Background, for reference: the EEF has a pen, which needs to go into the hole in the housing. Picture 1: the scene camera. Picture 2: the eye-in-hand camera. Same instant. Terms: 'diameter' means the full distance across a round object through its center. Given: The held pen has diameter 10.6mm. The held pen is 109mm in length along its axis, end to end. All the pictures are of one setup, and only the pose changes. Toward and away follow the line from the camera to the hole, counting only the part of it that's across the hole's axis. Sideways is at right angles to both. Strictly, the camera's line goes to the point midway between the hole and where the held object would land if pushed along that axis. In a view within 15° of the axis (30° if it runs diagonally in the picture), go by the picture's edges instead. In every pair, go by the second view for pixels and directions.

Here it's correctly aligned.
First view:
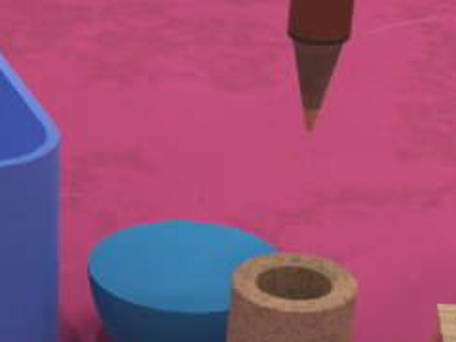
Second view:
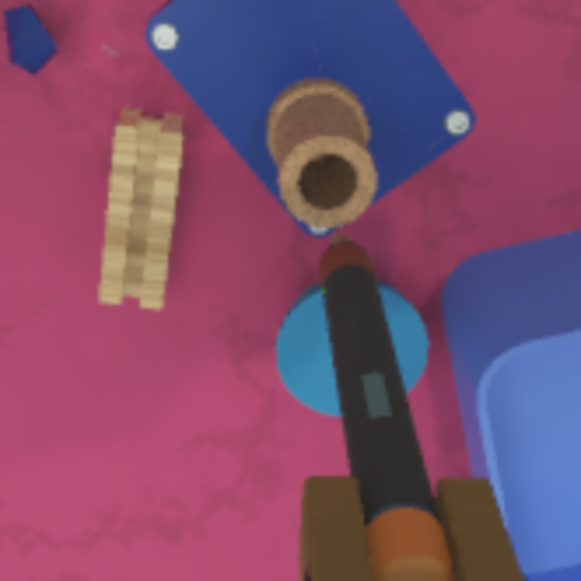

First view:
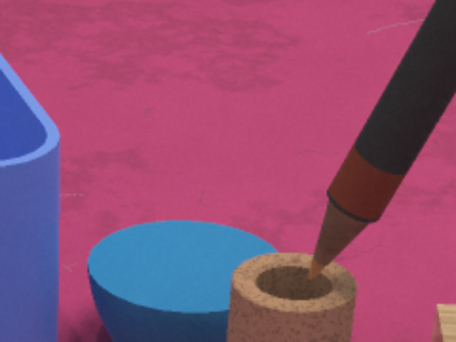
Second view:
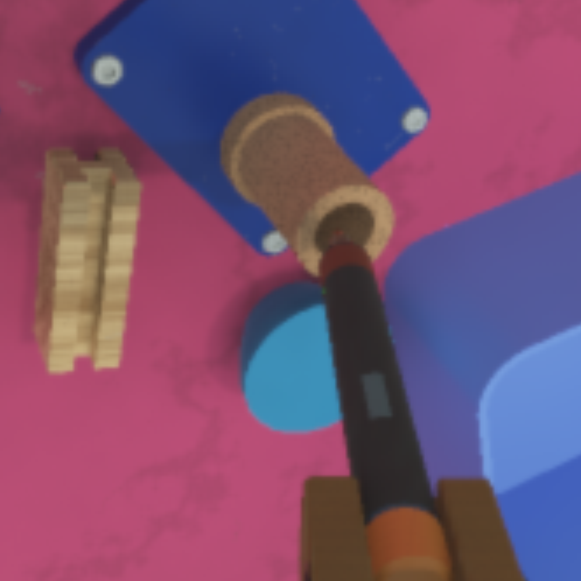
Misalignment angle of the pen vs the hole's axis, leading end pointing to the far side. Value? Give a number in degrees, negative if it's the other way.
+19.2

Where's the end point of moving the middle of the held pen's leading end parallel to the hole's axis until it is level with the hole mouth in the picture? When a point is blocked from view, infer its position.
(335, 229)

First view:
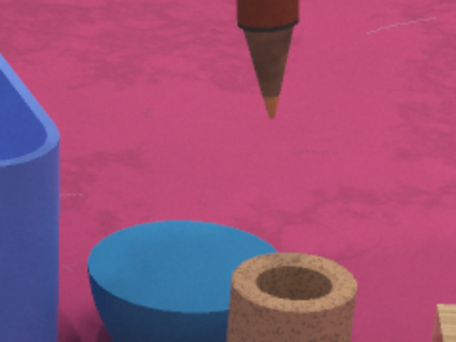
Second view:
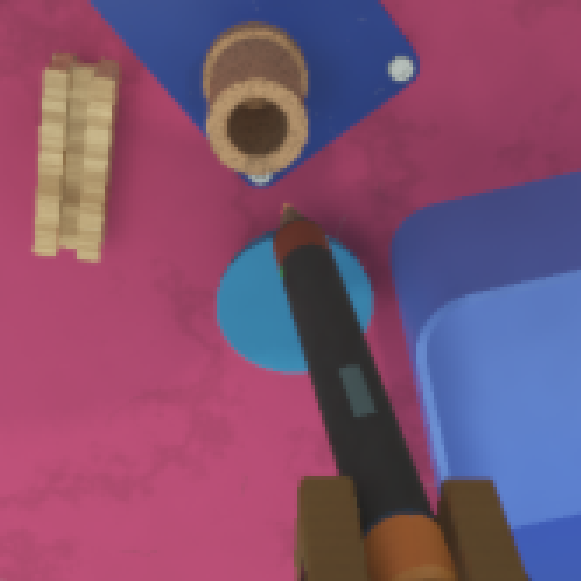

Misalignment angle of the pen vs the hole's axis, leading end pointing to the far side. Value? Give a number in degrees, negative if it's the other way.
-2.7

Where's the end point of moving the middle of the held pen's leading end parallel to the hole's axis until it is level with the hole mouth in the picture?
(281, 153)
